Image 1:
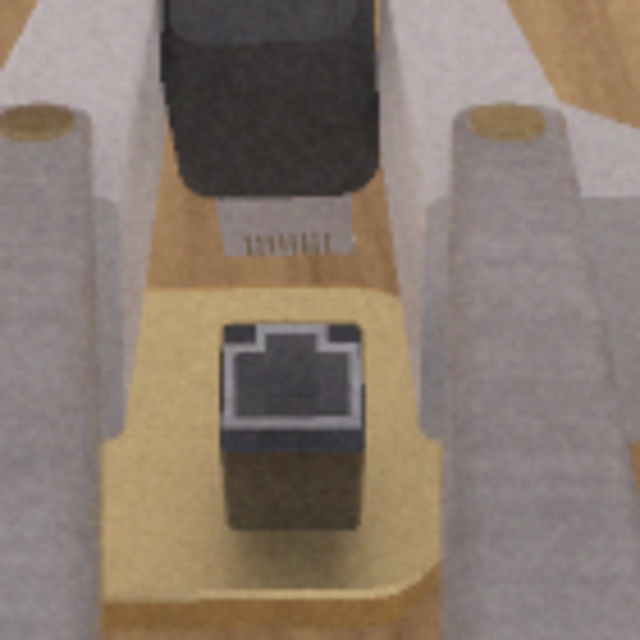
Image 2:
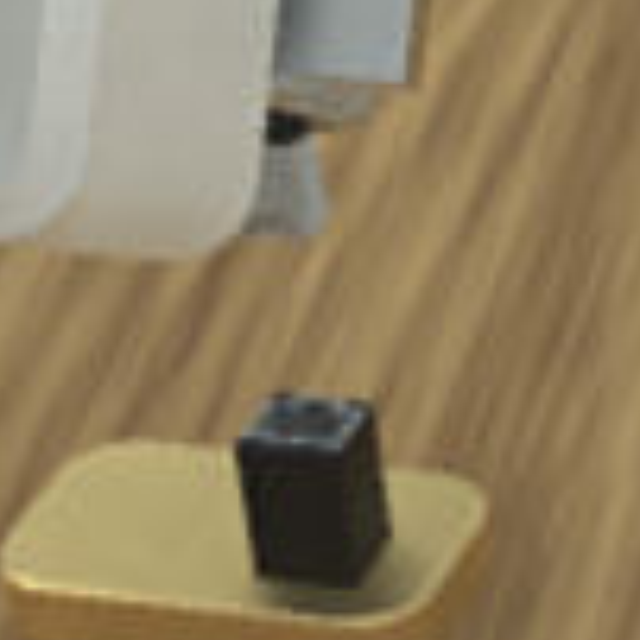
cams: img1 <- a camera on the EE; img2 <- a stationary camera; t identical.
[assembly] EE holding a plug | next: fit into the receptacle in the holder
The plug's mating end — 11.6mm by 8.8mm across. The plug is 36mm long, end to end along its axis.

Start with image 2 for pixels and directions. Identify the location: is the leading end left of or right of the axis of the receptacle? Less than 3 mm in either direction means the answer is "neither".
neither
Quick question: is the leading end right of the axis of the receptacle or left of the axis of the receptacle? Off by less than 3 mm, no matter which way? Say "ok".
ok
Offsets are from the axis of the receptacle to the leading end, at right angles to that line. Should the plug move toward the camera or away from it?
toward
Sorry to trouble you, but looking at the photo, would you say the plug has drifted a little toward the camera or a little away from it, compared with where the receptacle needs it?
away
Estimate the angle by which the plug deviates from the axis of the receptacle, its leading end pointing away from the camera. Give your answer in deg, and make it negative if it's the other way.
-1
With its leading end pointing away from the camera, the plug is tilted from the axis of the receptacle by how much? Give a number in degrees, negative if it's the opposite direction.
-1
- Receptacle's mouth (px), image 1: (292,384)
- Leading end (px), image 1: (289,224)
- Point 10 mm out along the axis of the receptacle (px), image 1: (291,339)
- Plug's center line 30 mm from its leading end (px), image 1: (267,29)
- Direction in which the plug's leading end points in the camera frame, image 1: [0.06, 0.65, 0.76]
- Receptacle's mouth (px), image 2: (303,423)
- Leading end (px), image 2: (280,226)
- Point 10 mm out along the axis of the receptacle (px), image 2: (292,358)
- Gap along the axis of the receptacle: 28.4 mm
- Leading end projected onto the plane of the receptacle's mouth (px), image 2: (309,414)
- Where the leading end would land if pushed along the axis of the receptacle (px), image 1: (291,364)
